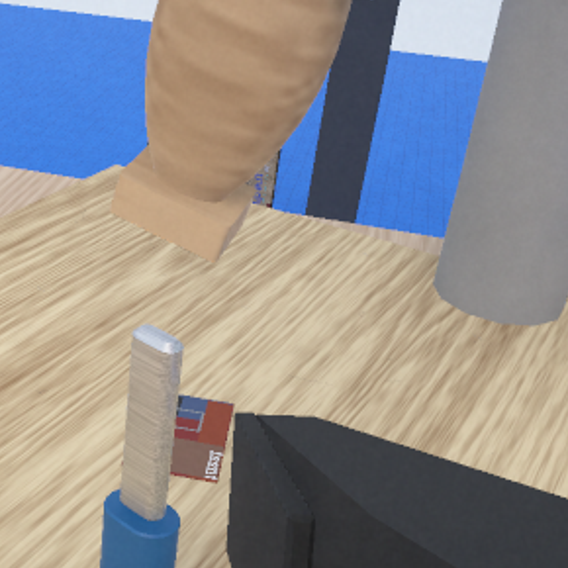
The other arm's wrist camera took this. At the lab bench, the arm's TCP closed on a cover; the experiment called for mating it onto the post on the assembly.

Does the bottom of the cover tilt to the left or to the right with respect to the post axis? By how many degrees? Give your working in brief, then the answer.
Bottom at (176, 218)
30 mm back along its center line: (221, 93)
If it were straight, that would be at (190, 77)
The difference has a component of 32.3 px to the right
At about 5.15 px/mm, that's 32.3 / 5.15 = 6.3 mm
Its tail end leans asin(6.3 / 30) = 12° that way, so its bottom points to the left
So: left, 12°
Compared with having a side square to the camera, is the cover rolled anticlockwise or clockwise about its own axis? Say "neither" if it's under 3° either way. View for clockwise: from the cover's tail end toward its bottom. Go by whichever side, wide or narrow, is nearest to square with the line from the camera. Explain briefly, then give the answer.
Across its bottom, its midline runs from (124, 193) to (229, 244)
Square to the camera, that would run from (121, 198) to (232, 238)
So it's rolled about 11° clockwise
So: clockwise
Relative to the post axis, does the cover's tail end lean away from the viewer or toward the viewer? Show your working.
If it were straight, the cover would be seen about 67° from end-on
It's seen about 57° from end-on
Its tail end leans 67 - 57 = 10° toward the viewer, so its bottom points away from the viewer
So: toward
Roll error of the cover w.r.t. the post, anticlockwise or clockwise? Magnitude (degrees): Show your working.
Across its bottom, its midline runs from (124, 193) to (229, 244)
Matched to the post, that would run from (136, 186) to (218, 252)
So it's rolled about 21° anticlockwise
So: anticlockwise, 21°
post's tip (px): (158, 333)
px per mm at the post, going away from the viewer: 2.2
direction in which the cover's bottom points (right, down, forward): [-0.24, 0.71, 0.66]
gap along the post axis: 27.4 mm
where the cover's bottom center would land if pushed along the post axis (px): (165, 329)
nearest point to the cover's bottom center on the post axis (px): (168, 221)
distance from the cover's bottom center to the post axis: 2.5 mm
